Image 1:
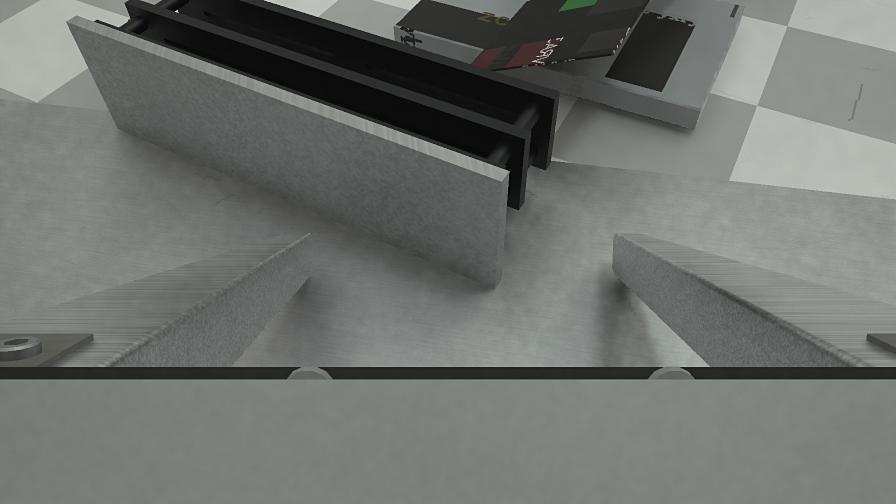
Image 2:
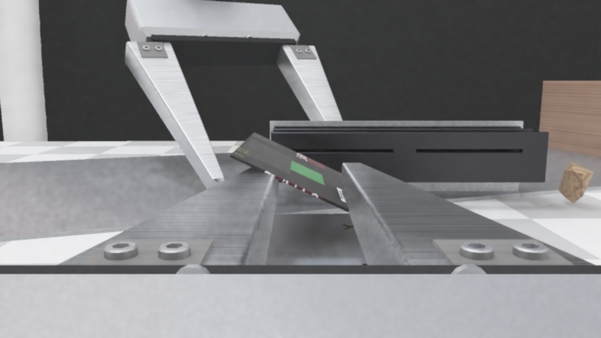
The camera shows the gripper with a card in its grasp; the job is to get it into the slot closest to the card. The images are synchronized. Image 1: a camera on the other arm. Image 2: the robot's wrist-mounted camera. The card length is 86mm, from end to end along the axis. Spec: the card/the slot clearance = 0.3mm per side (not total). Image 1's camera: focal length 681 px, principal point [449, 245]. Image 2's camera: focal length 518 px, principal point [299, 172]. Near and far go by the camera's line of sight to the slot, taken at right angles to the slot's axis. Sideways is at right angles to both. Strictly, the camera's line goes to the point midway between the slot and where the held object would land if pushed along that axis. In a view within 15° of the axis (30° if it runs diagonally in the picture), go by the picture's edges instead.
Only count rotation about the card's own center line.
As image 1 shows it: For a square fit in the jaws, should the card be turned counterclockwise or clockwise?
clockwise
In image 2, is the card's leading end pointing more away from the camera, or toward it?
away
